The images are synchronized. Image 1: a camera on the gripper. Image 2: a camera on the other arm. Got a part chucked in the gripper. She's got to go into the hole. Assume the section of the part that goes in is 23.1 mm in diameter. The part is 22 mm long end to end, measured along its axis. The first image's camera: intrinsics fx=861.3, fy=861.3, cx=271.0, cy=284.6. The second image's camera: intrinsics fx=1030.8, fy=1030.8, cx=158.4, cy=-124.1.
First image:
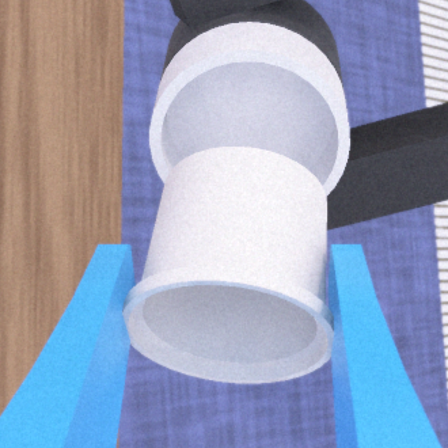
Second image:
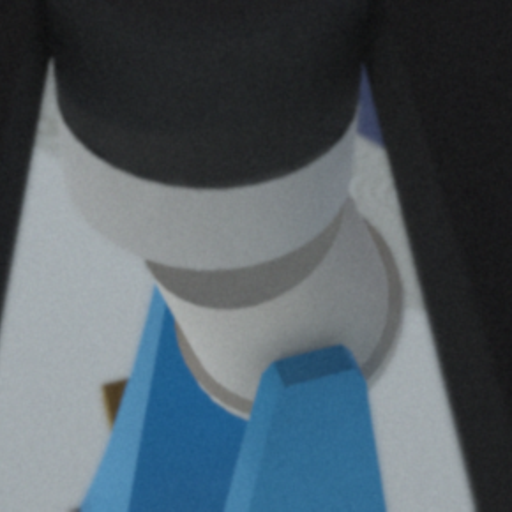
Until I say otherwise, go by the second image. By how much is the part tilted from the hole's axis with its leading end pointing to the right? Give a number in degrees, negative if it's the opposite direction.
-17

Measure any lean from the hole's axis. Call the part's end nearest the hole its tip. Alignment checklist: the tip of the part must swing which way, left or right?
right

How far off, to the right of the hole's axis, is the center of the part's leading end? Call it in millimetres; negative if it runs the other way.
3

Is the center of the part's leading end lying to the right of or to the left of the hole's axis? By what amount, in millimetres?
right, 3 mm

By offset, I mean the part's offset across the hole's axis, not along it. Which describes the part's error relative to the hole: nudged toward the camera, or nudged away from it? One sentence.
It's nudged away from the camera.

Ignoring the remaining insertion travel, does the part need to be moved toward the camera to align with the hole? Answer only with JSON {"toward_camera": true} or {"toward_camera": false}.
{"toward_camera": true}

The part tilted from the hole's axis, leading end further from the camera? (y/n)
no

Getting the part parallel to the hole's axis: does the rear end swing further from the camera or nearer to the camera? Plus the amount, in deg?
nearer, 11°
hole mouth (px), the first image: [249, 145]
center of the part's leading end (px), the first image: [245, 200]
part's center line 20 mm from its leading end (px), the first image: [229, 323]
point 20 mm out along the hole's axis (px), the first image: [246, 222]
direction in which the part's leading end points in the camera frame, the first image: [0.09, -0.85, 0.52]
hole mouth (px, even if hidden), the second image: [206, 152]
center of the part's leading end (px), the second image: [237, 205]
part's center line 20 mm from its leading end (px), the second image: [284, 296]
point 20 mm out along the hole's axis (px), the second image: [205, 286]
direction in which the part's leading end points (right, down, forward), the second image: [-0.32, -0.73, -0.60]
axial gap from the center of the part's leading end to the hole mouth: 9 mm
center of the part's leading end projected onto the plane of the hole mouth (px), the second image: [239, 141]
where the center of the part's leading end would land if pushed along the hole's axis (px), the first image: [246, 166]
